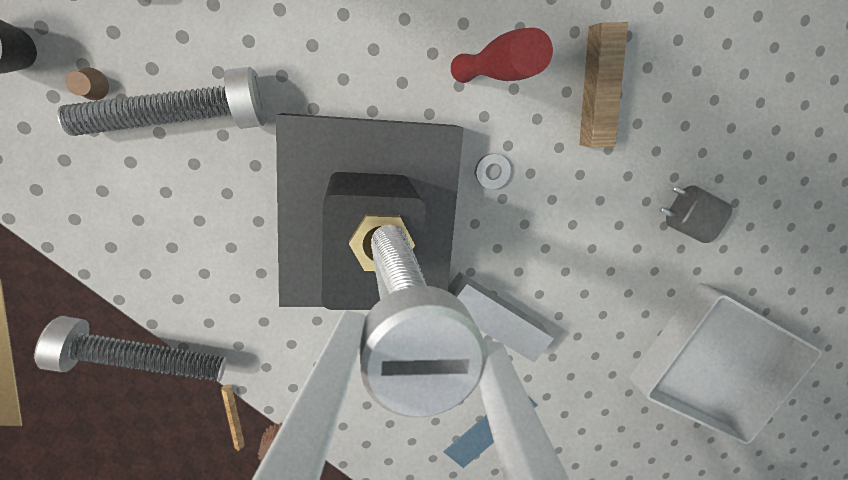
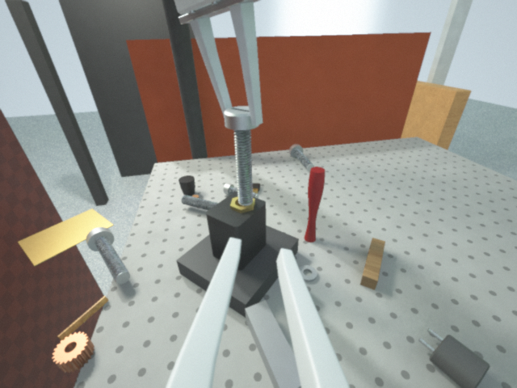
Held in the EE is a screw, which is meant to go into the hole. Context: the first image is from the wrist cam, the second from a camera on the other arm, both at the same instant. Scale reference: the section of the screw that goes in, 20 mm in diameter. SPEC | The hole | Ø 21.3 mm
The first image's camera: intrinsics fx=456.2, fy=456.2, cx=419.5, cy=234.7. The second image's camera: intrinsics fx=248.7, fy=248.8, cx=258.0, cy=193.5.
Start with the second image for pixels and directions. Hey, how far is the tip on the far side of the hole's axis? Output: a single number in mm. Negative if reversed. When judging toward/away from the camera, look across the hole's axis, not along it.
-0.6
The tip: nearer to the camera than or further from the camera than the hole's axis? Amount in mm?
Nearer, 0.6 mm
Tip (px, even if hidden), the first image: (389, 241)
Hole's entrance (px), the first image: (382, 244)
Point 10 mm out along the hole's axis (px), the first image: (383, 250)
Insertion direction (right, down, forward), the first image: [-0.14, -0.29, 0.95]
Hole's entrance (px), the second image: (242, 202)
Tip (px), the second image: (245, 202)
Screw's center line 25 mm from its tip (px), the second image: (245, 186)
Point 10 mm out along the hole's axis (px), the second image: (242, 195)
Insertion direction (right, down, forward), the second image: [0.02, 0.85, 0.53]
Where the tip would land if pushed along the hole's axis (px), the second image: (245, 202)
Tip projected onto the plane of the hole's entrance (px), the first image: (389, 241)
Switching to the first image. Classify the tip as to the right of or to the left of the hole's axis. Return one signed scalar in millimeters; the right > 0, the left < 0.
4.0
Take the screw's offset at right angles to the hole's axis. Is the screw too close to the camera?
Yes.
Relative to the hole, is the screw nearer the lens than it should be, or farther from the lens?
Nearer
